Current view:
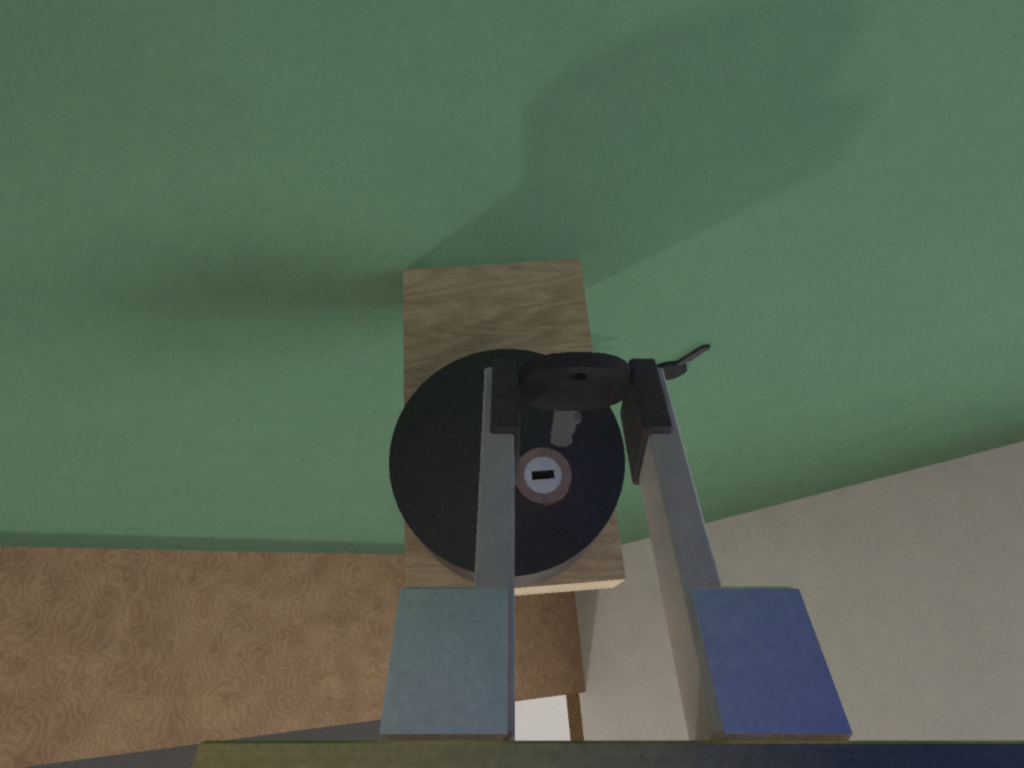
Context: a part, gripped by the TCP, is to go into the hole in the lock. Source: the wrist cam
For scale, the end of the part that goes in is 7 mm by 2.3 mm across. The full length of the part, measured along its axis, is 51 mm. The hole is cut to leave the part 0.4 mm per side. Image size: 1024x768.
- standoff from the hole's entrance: 48.8 mm
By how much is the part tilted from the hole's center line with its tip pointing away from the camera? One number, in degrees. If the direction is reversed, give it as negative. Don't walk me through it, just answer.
-0.2
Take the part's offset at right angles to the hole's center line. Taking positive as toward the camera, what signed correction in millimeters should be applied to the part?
-3.6 mm
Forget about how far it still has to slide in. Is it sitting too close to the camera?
Yes
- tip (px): [562, 442]
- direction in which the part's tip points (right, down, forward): [0.01, 0.40, 0.91]
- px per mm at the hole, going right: 2.9
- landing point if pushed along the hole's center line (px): [552, 487]
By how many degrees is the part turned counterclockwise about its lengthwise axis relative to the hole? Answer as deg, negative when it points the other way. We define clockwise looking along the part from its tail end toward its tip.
-4.4
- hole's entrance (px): [543, 474]
